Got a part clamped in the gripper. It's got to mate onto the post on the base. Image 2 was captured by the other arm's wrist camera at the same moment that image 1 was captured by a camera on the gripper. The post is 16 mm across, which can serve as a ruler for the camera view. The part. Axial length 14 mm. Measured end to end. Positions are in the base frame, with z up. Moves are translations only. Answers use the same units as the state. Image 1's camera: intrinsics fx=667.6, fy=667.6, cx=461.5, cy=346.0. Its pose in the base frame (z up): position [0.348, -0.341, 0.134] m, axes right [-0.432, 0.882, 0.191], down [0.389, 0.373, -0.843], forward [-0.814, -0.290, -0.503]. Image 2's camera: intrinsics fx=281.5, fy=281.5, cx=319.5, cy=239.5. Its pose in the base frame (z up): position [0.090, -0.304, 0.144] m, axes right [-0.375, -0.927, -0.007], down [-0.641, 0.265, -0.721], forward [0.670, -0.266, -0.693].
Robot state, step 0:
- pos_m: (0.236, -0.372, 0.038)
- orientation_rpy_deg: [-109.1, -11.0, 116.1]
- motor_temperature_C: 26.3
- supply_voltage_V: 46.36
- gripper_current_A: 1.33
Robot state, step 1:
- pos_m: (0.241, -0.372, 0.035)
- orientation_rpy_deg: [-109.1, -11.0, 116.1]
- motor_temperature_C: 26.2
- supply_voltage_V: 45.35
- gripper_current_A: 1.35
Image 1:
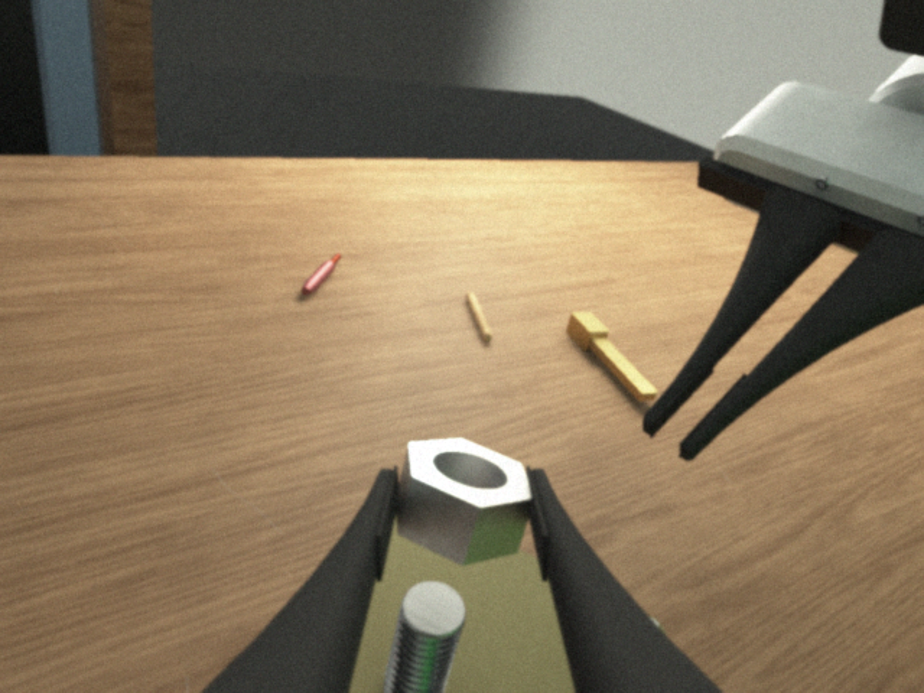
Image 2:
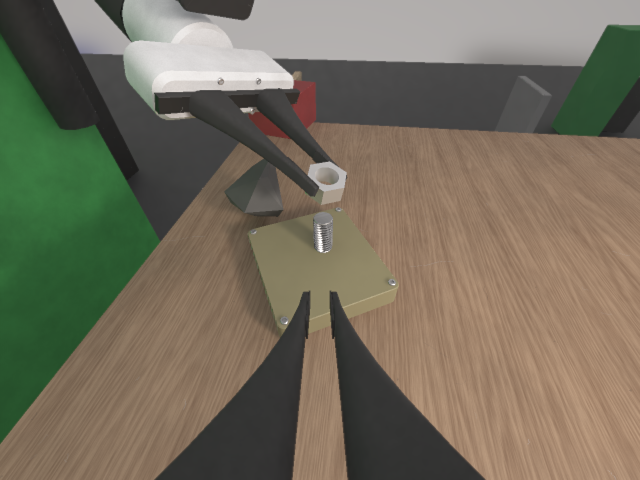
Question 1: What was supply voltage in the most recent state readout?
45.35 V
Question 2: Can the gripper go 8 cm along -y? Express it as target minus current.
(0.000, -0.080, 0.000)
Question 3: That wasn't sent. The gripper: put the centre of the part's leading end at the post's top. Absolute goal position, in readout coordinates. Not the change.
(0.242, -0.371, 0.009)
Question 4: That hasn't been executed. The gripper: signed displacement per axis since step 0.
(0.005, 0.000, -0.003)
